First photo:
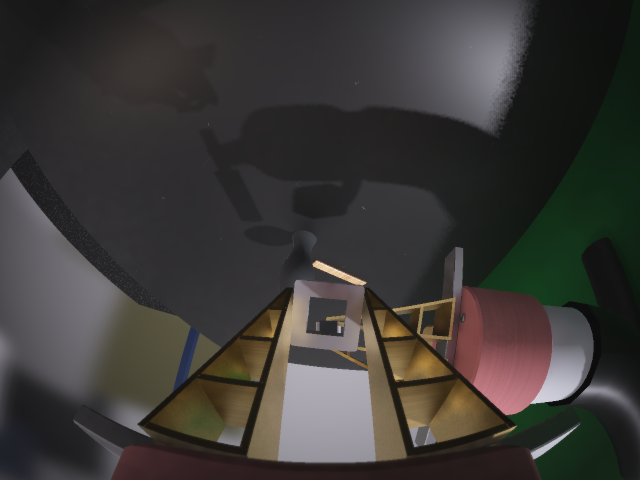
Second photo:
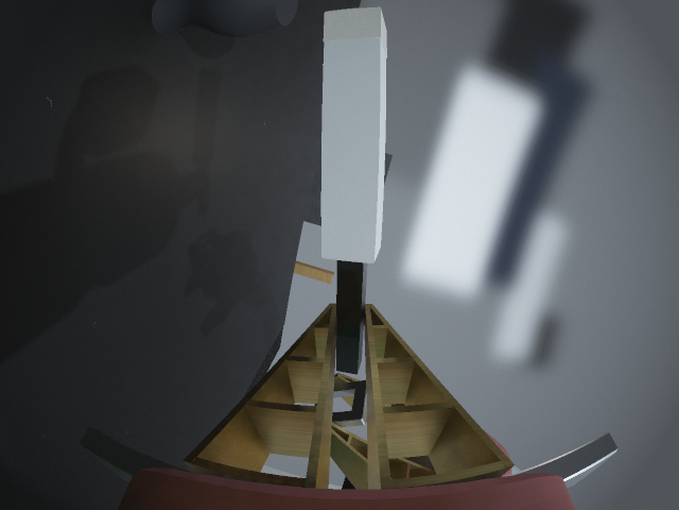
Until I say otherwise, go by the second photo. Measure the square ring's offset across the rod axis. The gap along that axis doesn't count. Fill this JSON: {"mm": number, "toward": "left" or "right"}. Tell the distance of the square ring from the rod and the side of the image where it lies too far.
{"mm": 3.8, "toward": "left"}
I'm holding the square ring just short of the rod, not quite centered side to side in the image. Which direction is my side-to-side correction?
Rightward.
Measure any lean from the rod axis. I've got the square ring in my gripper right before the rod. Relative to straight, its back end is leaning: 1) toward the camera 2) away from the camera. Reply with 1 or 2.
1
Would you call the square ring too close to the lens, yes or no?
No
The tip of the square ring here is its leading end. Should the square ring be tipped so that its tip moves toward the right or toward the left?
Its tip should move toward the right.
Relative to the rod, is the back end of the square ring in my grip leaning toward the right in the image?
Yes
